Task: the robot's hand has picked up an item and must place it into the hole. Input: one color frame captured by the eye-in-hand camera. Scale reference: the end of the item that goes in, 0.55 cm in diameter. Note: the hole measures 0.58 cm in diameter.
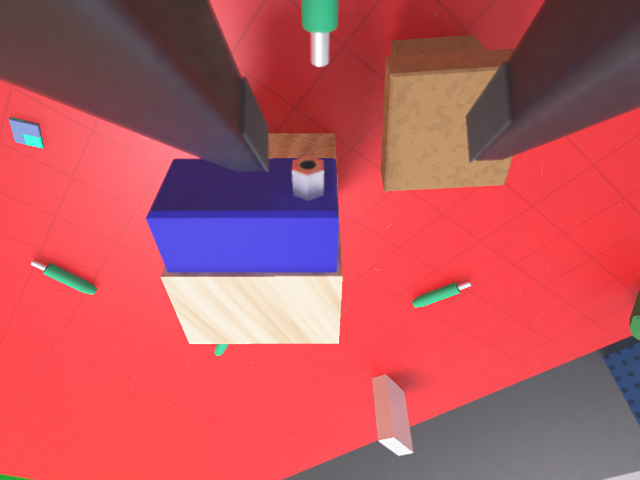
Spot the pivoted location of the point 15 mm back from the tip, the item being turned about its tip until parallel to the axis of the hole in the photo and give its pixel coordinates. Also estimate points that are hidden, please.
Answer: (319, 6)
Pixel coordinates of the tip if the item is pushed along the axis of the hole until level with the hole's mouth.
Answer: (320, 163)
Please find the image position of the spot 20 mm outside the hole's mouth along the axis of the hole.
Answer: (306, 111)
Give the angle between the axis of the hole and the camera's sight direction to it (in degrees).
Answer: 56.0°
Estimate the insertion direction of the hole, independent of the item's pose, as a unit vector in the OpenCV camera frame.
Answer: [0.00, 0.71, 0.70]
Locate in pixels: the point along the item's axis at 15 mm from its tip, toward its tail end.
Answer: (320, 9)
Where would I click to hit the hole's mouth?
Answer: (308, 164)
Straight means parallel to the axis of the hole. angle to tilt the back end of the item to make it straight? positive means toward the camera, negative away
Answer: -7.4°
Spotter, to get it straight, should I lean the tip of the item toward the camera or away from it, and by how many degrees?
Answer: Toward the camera, 7.4°
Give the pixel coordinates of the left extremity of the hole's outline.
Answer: (299, 164)
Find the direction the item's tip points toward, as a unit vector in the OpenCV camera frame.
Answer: [0.00, 0.62, 0.79]
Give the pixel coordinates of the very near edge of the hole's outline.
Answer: (308, 169)
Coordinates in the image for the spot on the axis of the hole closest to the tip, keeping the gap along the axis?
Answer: (305, 64)
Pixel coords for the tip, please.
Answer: (320, 63)
